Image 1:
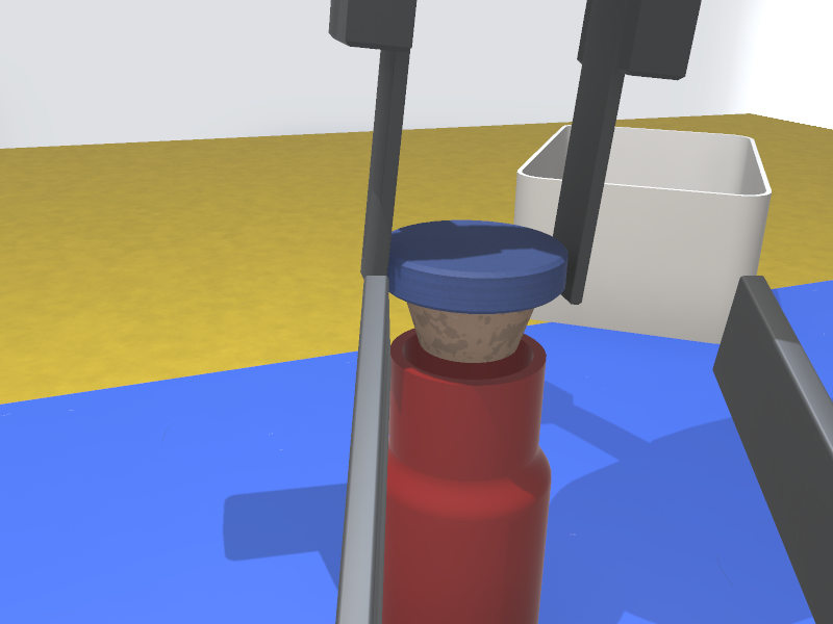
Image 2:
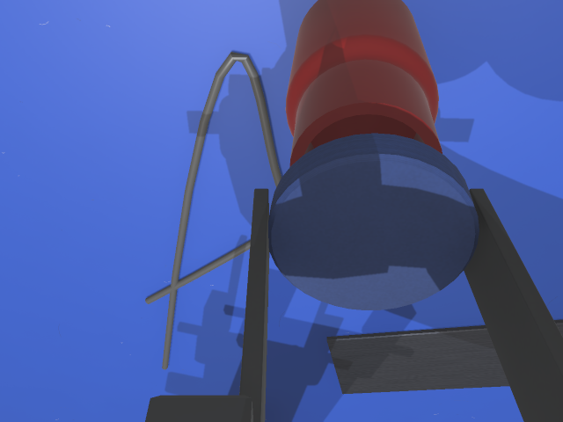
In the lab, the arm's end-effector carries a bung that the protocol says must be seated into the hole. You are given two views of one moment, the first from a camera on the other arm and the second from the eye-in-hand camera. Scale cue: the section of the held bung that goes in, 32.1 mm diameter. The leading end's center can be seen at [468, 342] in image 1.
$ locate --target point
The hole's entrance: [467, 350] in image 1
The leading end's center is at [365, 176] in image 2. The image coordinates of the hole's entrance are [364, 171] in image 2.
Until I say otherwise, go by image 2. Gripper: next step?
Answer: It's lined up and straight, so push it straight in.
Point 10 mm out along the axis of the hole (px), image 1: [469, 313]
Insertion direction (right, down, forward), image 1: [-0.02, 0.93, 0.37]
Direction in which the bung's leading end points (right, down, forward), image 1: [-0.02, 0.93, 0.36]
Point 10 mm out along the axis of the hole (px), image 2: [366, 194]
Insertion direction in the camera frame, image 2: [0.09, -0.63, 0.77]
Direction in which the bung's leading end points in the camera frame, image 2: [0.09, -0.63, 0.78]
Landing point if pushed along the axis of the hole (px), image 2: [364, 171]
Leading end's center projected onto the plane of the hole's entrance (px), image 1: [467, 351]
